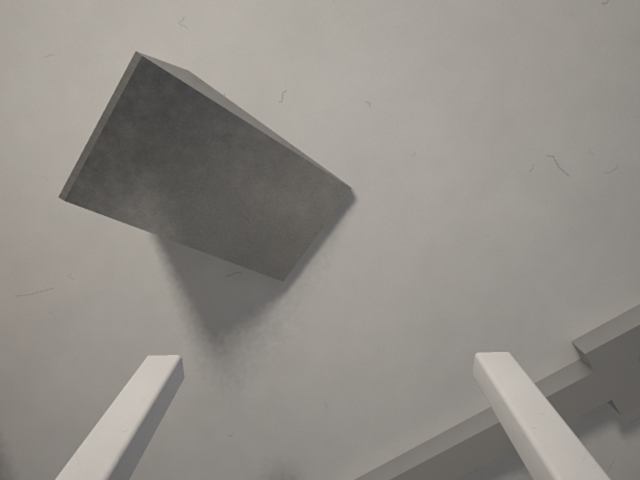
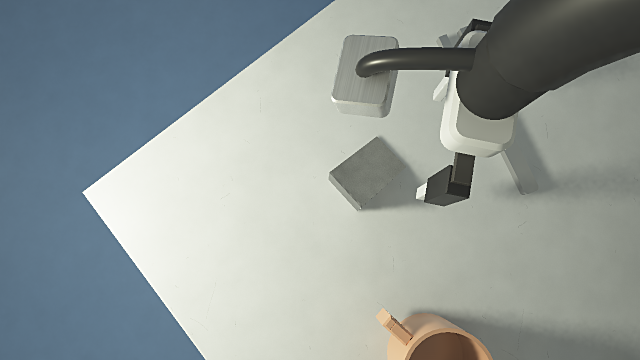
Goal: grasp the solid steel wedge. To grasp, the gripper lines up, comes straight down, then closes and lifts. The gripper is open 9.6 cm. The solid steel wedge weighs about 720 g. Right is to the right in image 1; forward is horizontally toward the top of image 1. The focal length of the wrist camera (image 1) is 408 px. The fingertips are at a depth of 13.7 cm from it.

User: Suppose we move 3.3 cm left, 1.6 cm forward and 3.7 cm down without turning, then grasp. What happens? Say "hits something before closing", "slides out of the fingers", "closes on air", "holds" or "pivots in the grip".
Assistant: slides out of the fingers

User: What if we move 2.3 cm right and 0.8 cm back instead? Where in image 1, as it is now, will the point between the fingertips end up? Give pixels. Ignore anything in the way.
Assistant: (396, 383)

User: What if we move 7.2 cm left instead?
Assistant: (114, 362)

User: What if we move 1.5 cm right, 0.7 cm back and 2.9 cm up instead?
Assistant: (382, 449)

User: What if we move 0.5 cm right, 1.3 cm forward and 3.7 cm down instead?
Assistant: (338, 284)

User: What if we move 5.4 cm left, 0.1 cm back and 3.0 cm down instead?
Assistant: (194, 321)

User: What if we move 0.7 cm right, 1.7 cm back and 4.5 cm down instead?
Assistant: (342, 339)

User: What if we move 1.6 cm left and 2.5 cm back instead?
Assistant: (281, 425)
